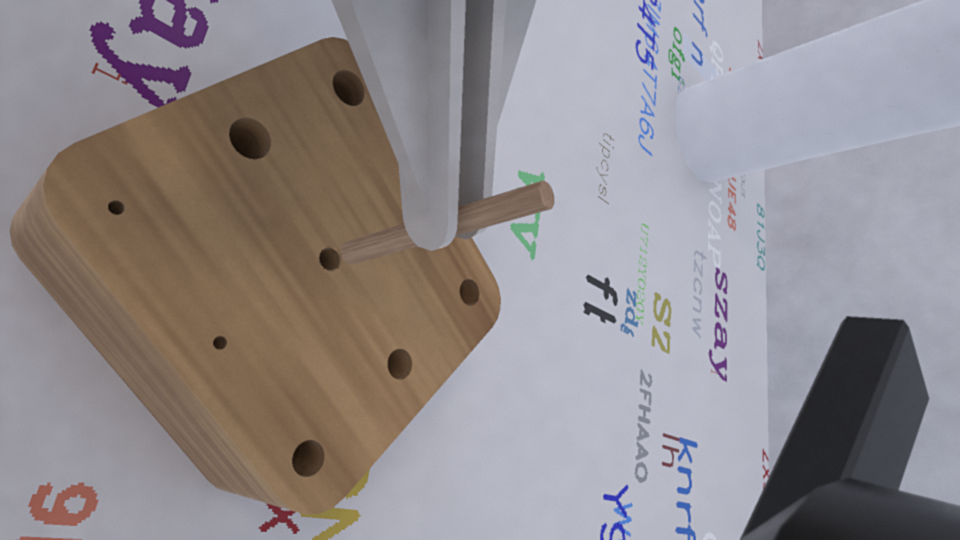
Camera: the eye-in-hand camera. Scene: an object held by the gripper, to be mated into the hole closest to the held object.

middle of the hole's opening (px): [330, 258]
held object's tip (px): [348, 253]
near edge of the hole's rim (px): [320, 261]
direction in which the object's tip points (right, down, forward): [-0.81, 0.19, 0.55]
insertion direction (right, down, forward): [-0.69, 0.14, 0.71]
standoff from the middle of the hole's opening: 10.8 mm
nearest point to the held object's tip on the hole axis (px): [354, 251]
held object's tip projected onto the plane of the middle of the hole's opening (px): [324, 260]
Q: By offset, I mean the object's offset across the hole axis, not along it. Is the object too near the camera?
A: Yes
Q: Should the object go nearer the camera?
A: No
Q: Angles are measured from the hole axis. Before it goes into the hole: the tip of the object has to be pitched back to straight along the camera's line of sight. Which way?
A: Away from the lens
